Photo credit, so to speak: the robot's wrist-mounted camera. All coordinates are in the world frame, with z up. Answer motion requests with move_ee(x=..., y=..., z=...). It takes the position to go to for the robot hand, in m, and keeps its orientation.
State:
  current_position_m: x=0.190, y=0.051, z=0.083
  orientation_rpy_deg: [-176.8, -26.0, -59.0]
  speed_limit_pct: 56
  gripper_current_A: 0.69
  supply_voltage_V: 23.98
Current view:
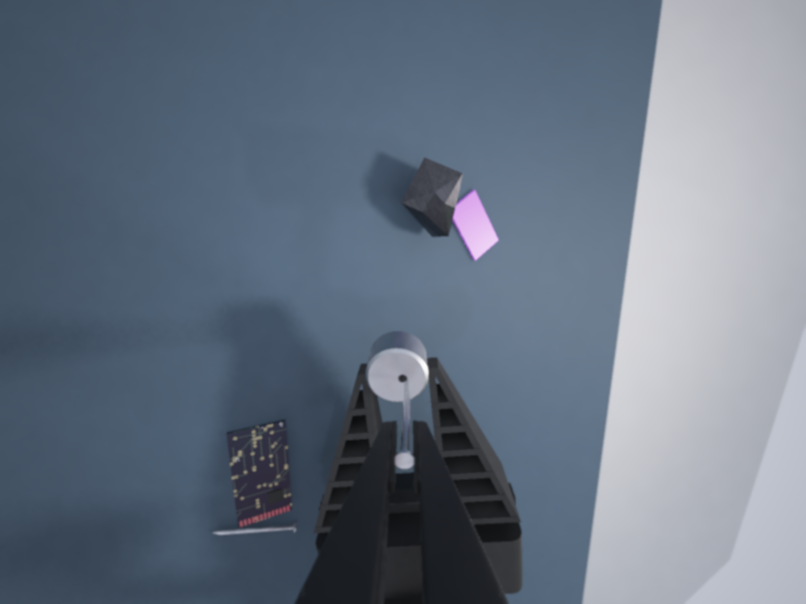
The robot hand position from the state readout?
x=0.190, y=0.051, z=0.083

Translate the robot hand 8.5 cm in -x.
move_ee(x=0.105, y=0.051, z=0.083)
